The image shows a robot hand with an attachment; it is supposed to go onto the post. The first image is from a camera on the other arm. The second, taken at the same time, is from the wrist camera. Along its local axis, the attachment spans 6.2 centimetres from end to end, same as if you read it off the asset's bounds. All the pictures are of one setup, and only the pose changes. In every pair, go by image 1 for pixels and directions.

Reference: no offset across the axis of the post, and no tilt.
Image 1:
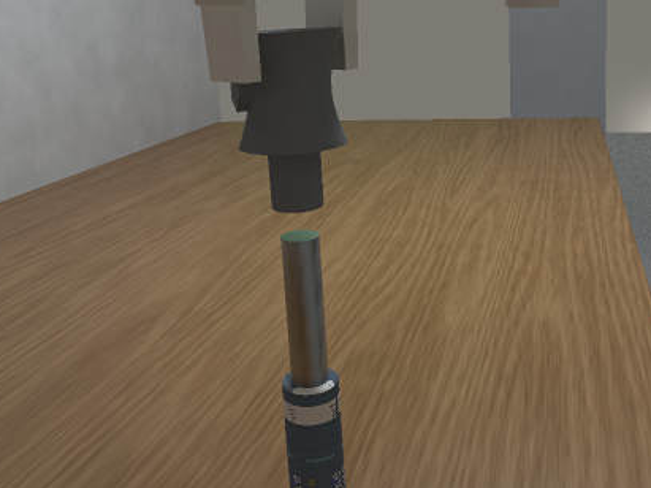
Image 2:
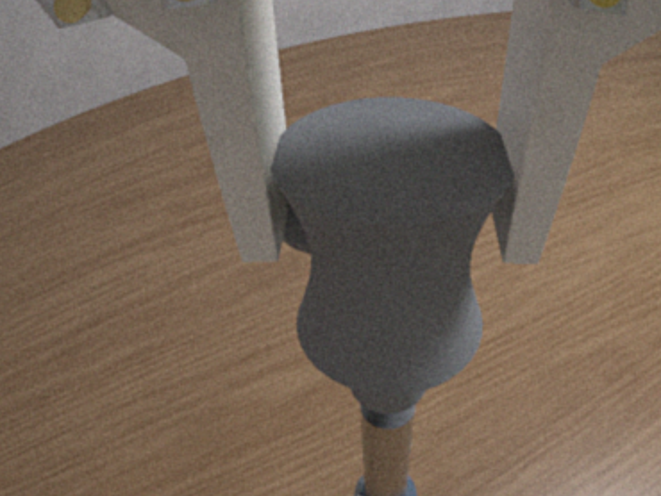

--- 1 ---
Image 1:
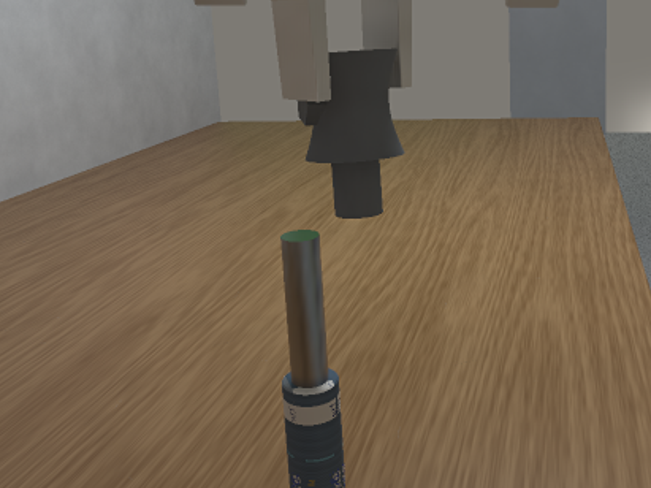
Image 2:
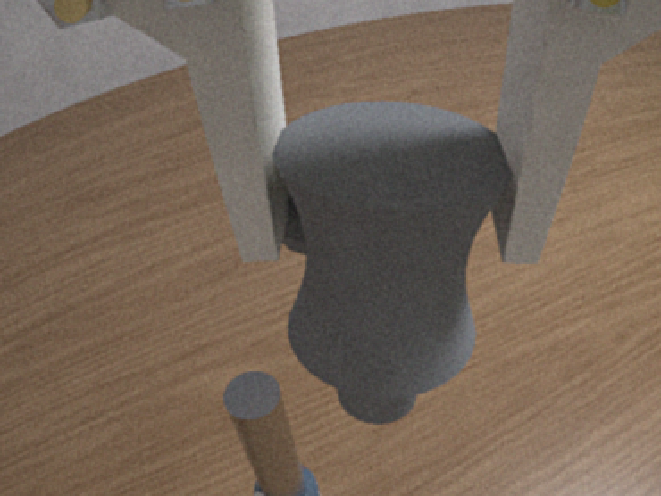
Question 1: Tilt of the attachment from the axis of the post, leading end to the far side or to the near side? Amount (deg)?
5° to the near side
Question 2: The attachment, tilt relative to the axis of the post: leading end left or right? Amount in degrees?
1° right
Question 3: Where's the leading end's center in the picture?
[359, 213]
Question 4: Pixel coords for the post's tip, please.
[300, 235]

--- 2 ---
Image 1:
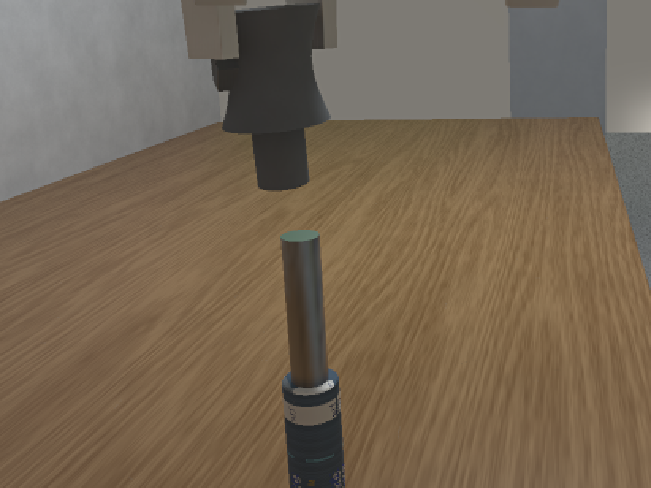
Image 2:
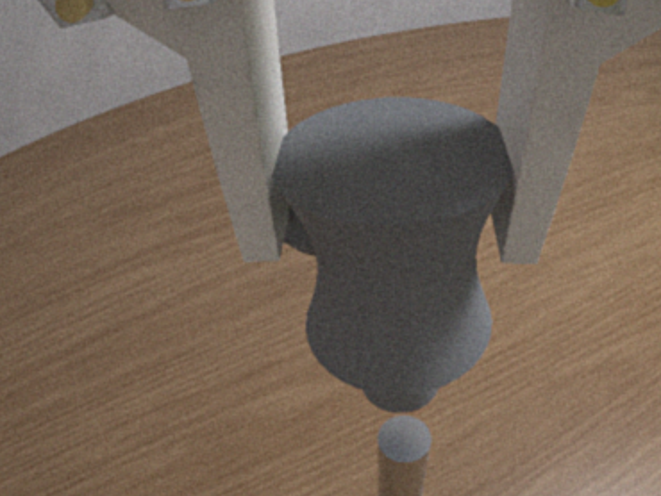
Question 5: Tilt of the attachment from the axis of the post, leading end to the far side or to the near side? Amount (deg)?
2° to the far side
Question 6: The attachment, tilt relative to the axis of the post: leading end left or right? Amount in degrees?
2° right
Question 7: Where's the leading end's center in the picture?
[283, 183]
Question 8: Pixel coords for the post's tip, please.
[300, 235]
